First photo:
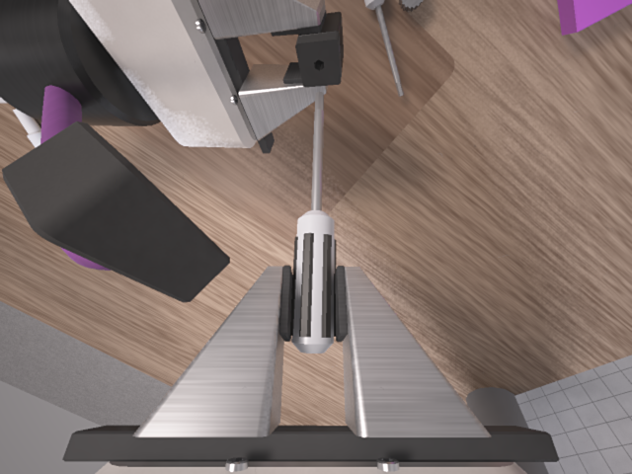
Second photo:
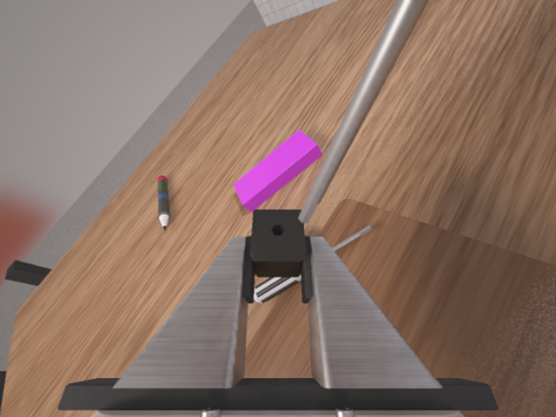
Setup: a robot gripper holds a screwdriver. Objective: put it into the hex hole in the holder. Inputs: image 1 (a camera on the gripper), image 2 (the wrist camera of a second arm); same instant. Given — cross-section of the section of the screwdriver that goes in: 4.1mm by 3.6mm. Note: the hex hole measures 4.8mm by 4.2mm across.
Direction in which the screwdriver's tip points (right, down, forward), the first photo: [0.03, -0.95, 0.30]
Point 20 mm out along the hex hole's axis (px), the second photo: [278, 194]
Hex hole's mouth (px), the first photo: [319, 65]
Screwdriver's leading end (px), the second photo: [304, 218]
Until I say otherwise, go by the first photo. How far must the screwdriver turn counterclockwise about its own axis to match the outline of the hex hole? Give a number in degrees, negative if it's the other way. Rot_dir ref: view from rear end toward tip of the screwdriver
-4
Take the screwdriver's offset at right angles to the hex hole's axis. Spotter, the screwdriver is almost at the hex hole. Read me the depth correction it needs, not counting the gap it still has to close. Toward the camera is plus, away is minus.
+8.2 mm
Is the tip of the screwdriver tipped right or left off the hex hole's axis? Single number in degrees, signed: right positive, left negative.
-6
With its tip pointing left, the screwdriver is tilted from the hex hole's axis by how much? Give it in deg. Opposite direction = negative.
6
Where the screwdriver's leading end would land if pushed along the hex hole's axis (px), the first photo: [321, 84]
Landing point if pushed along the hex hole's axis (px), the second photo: [302, 230]
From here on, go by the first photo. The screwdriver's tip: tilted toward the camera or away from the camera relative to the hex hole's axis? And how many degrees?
Toward, 10°
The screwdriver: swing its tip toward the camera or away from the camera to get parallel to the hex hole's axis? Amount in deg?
Away, 10°
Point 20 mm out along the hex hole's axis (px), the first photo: [314, 93]
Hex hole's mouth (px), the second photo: [278, 230]
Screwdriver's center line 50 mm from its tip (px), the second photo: [392, 40]
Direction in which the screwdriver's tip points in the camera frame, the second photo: [-0.20, 0.60, 0.77]
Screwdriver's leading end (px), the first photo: [319, 94]
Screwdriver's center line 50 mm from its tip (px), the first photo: [316, 194]
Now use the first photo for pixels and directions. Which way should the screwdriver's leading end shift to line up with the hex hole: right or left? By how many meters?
Left, 0.0024 m
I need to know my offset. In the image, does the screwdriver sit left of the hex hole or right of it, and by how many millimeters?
Right of it, 2.4 mm
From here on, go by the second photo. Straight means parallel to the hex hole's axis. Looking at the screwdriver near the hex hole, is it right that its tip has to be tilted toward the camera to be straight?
No
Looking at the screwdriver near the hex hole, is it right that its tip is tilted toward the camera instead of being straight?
Yes
